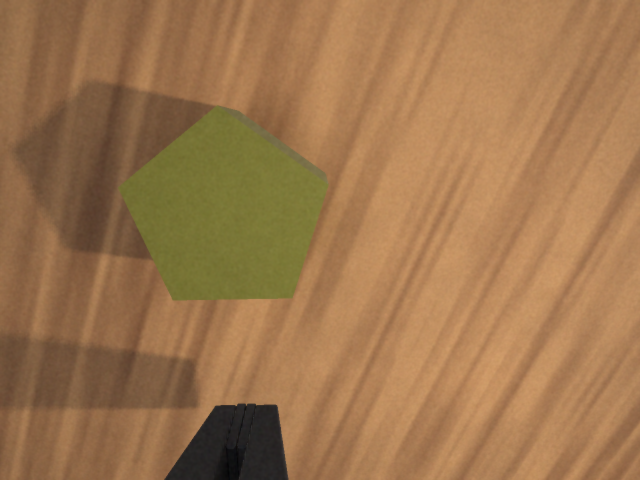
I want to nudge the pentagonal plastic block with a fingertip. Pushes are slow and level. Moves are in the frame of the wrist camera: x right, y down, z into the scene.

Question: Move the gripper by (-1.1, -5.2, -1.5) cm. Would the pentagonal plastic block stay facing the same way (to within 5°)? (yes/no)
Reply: no

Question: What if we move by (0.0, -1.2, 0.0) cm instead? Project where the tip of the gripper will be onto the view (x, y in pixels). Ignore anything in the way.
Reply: (248, 381)

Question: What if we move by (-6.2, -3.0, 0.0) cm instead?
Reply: (14, 314)

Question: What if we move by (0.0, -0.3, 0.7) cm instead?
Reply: (253, 405)

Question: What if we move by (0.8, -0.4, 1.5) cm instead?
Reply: (283, 390)
